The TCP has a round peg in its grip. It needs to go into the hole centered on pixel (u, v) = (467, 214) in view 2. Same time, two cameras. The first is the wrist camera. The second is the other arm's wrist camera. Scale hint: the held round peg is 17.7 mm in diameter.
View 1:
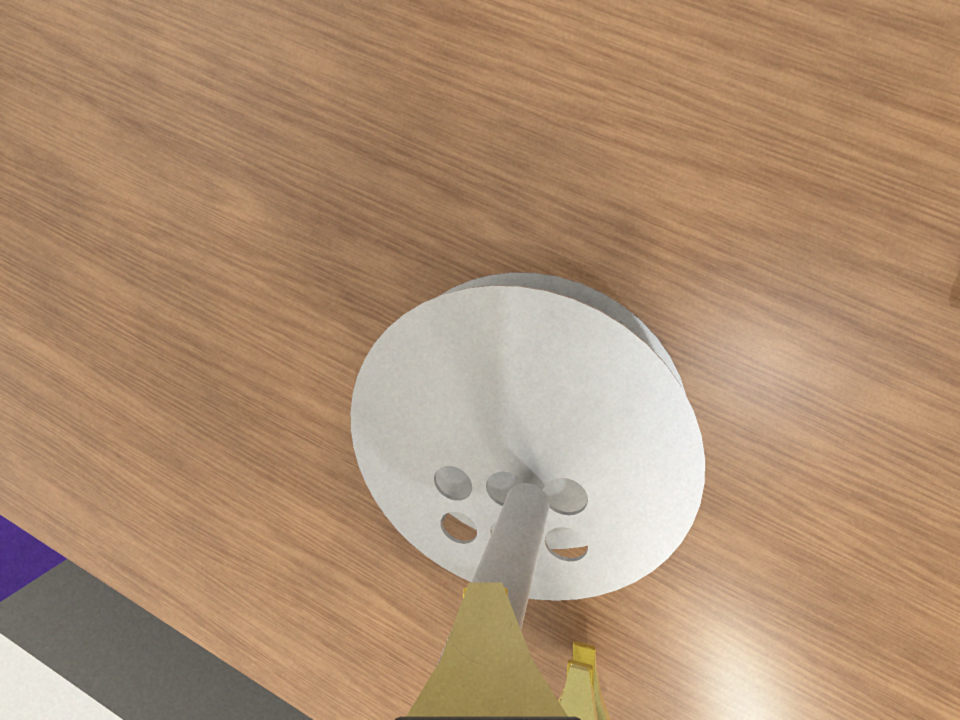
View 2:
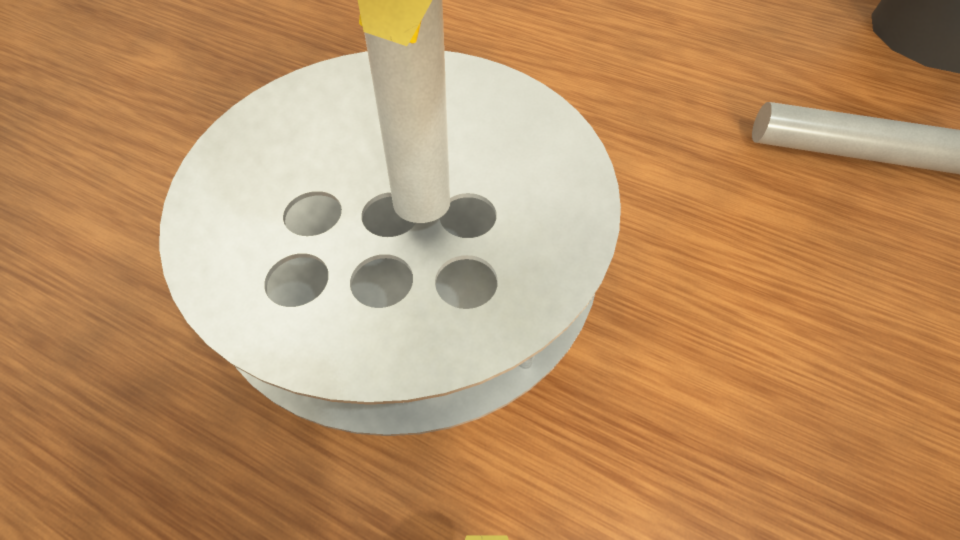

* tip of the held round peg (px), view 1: (528, 502)
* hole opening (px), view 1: (564, 496)
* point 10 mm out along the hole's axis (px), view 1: (562, 513)
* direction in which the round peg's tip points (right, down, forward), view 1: [0.29, -0.25, 0.92]
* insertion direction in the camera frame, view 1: [0.29, -0.34, 0.89]
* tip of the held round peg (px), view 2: (421, 202)
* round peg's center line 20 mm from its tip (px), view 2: (416, 150)
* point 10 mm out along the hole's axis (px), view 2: (467, 194)
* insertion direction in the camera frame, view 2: [-0.01, 0.54, 0.84]
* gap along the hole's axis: 6.1 mm
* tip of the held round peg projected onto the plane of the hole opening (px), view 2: (423, 214)
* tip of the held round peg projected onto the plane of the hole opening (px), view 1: (530, 492)
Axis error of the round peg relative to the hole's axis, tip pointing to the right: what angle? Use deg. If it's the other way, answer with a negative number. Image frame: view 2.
-1
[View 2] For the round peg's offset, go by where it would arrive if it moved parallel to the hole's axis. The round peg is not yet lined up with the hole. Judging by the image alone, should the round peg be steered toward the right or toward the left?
Toward the right
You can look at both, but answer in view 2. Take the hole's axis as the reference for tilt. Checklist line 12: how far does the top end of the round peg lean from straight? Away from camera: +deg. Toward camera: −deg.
5°
